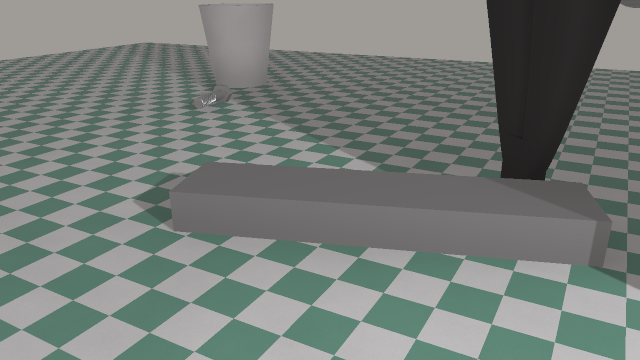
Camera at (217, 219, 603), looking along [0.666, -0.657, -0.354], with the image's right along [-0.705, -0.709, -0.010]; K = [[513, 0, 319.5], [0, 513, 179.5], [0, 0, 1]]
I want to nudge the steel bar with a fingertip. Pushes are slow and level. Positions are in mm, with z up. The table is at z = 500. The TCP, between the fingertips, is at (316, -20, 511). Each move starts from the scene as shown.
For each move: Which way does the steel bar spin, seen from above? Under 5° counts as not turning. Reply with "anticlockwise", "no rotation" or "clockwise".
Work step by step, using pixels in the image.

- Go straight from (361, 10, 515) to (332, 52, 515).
Center of mass: (377, 207)
Path: (411, 169) to (408, 208)
Looking along the push, its line passes 14 mm left of the center of mass.
Pushing on the left turns it clockwise.
Answer: clockwise

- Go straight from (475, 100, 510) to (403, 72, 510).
Center of mass: (377, 207)
Path: (143, 169) to (266, 188)
The line of the push goes through the center of mass.
That leaves almost no lever to turn it.
Answer: no rotation

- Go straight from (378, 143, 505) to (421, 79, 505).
Center of mass: (377, 207)
Path: (162, 267) to (234, 191)
Looking along the push, its line passes 74 mm left of the center of mass.
Pushing on the left turns it clockwise.
Answer: clockwise

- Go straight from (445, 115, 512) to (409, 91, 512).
Center of mass: (377, 207)
Path: (144, 186) to (226, 192)
The line of the push goes through the center of mass.
That leaves almost no lever to turn it.
Answer: no rotation

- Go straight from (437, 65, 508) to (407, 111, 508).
Center of mass: (377, 207)
Path: (236, 172) to (194, 212)
Looking along the push, its line passes 81 mm right of the center of mass.
Pushing on the right turns it counterclockwise.
Answer: anticlockwise

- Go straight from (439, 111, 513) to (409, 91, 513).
Center of mass: (377, 207)
Path: (156, 185) to (227, 190)
The line of the push goes through the center of mass.
That leaves almost no lever to turn it.
Answer: no rotation
